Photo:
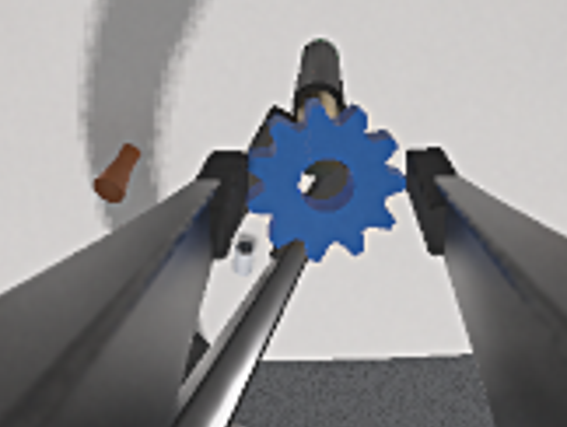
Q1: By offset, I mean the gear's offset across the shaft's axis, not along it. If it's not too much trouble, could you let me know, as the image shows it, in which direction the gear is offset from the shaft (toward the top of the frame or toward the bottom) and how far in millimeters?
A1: Toward the bottom of the frame, 1.4 mm
